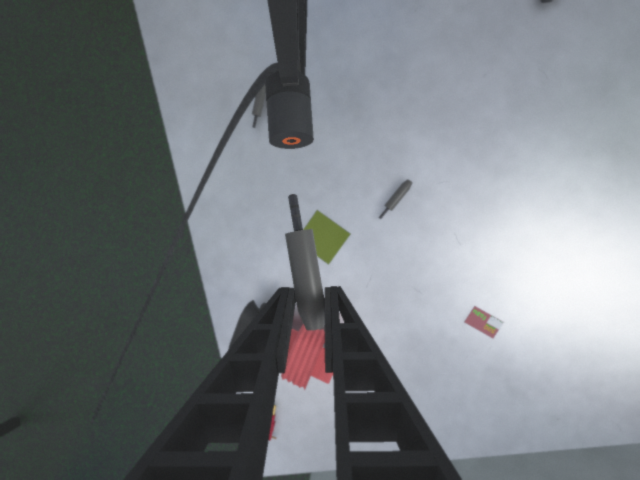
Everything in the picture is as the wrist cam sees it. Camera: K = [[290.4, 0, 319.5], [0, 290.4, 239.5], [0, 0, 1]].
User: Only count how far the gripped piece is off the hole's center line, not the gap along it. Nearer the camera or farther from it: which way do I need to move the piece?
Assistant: Farther from it.

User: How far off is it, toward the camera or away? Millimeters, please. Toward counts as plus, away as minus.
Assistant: +6 mm

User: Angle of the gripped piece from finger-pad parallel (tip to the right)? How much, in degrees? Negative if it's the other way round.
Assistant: -9

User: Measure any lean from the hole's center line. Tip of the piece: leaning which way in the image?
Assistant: Left

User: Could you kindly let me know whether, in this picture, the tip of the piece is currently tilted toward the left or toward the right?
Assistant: The tip is tilted toward the left.

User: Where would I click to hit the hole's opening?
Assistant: [291, 140]

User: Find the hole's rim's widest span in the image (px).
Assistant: 10 px

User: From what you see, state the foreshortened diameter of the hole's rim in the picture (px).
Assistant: 4 px

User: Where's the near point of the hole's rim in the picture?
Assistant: [291, 138]

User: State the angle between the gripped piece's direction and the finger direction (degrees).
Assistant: 65°

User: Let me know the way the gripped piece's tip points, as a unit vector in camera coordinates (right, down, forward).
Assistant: [-0.17, -0.98, 0.03]

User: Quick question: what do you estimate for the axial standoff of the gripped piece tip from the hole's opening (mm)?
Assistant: 23 mm

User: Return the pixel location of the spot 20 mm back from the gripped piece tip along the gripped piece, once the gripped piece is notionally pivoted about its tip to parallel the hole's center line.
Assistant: [296, 248]

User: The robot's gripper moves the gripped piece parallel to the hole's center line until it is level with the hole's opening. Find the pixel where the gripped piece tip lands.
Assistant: [288, 135]

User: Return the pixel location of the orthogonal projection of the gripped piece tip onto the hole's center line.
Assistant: [295, 197]
